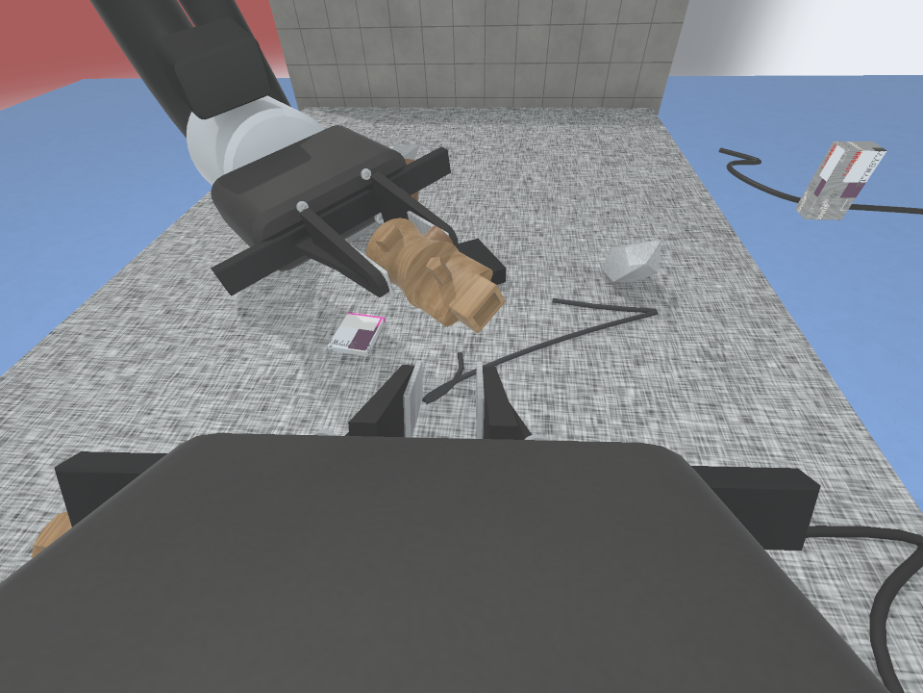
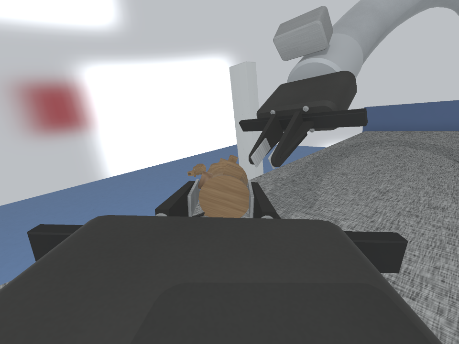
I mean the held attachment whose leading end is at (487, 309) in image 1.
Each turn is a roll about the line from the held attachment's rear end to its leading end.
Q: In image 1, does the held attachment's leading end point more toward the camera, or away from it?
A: Toward
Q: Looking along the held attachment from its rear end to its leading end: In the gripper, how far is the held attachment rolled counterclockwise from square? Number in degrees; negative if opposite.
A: -19
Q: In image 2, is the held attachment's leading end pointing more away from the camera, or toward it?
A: Away
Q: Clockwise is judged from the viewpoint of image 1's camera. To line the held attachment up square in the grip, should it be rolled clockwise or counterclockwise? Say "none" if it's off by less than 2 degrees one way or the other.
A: Clockwise
